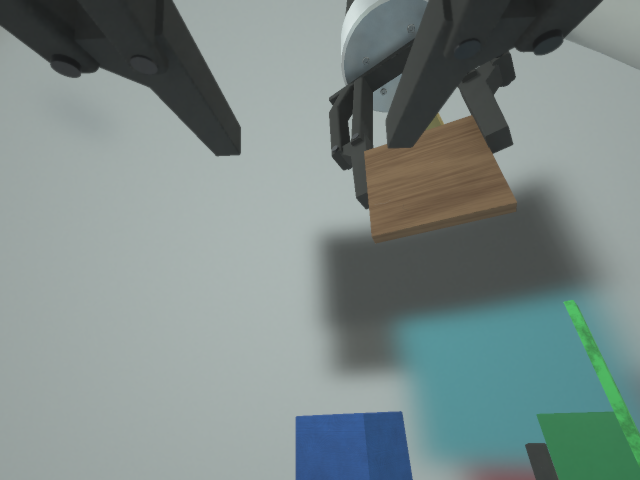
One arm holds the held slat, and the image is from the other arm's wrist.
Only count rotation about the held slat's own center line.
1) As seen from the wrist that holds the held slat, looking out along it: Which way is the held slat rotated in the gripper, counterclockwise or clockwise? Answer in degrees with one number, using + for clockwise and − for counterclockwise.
-12
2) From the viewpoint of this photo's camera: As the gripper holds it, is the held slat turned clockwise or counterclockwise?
Clockwise
